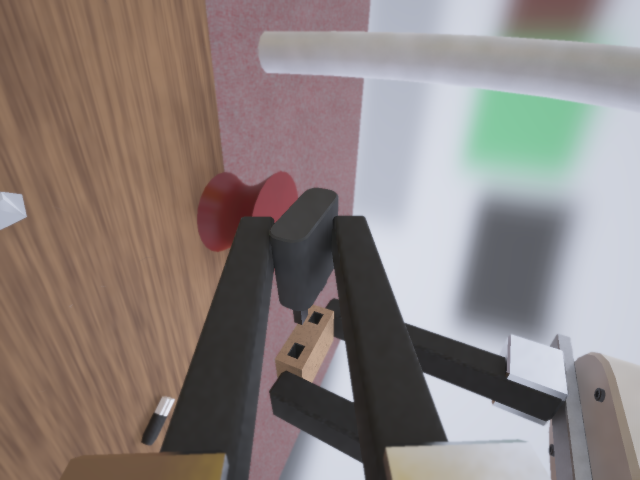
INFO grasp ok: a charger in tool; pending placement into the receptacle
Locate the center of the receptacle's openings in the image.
(306, 333)
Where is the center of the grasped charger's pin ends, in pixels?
(311, 302)
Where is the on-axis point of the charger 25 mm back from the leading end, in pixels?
(309, 263)
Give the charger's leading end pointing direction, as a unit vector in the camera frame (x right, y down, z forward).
[0.03, 0.79, 0.62]
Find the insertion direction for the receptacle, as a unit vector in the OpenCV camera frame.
[0.01, 0.83, 0.56]
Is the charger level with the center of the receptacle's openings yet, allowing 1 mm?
No
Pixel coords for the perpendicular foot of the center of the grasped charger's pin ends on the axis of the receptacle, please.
(305, 310)
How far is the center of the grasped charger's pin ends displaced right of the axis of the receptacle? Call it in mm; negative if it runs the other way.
3
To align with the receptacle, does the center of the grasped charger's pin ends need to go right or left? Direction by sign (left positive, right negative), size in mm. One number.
3
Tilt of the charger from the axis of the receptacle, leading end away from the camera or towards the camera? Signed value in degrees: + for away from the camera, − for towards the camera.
4
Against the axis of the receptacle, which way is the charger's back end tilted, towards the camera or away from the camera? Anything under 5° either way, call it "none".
none
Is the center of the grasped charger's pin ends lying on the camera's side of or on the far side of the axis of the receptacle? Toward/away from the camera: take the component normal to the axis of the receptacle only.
Far side
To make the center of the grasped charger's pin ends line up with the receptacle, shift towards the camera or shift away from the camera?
Towards
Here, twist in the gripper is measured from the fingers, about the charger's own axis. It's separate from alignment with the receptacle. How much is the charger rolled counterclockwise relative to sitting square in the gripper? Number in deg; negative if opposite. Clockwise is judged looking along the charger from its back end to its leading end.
-26
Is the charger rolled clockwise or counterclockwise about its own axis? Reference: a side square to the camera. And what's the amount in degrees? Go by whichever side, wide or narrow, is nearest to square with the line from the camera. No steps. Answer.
27° clockwise
